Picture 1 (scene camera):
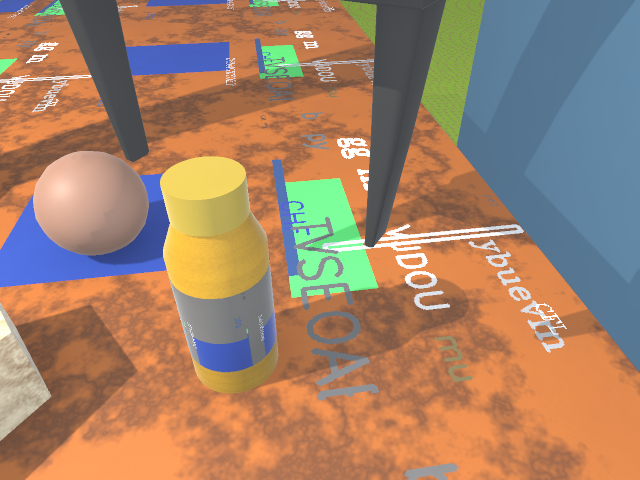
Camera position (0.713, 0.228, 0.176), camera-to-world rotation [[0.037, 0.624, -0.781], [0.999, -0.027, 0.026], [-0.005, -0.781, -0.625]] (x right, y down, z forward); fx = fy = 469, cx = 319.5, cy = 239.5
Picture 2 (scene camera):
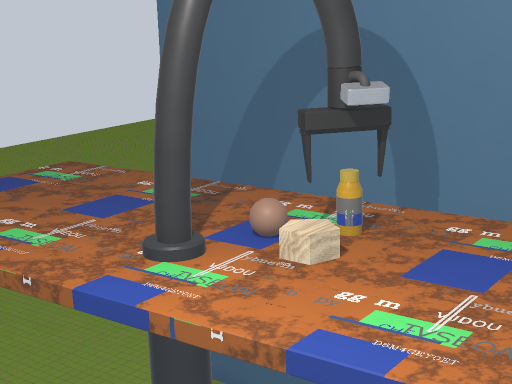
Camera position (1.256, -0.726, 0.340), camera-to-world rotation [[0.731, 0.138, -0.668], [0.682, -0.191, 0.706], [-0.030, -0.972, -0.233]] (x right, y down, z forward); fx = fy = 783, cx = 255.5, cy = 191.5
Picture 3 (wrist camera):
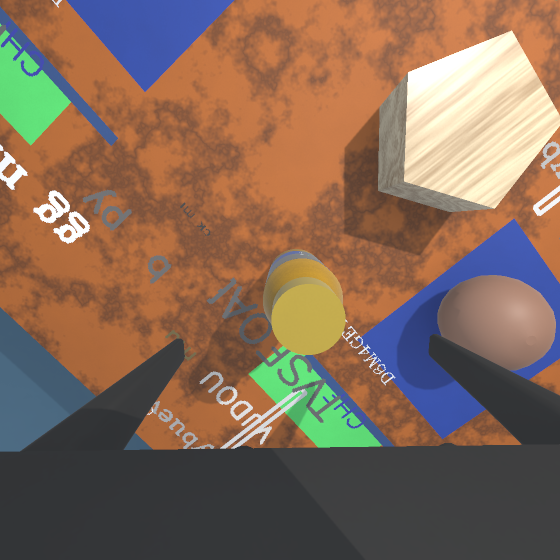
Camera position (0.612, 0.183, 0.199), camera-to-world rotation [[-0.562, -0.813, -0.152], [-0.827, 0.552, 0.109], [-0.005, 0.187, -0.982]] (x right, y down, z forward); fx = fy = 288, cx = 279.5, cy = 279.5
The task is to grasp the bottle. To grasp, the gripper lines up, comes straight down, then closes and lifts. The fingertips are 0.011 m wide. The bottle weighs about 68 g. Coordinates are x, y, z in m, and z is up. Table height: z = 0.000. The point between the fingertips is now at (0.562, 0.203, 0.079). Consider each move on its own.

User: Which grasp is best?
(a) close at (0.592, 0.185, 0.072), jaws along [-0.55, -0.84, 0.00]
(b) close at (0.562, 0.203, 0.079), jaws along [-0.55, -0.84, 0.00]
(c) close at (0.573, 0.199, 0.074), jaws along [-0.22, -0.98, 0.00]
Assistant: (c)

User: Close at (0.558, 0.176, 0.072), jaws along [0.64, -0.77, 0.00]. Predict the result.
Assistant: The fingers miss it, and close on air.

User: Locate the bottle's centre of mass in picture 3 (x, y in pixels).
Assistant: (299, 289)

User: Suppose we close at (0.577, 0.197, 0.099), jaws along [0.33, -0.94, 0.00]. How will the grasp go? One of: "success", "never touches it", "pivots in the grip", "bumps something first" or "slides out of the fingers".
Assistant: never touches it

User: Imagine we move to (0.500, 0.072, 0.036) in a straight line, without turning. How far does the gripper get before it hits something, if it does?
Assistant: About 0.040 m

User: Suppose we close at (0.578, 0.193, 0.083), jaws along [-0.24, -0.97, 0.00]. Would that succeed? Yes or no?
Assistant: Yes
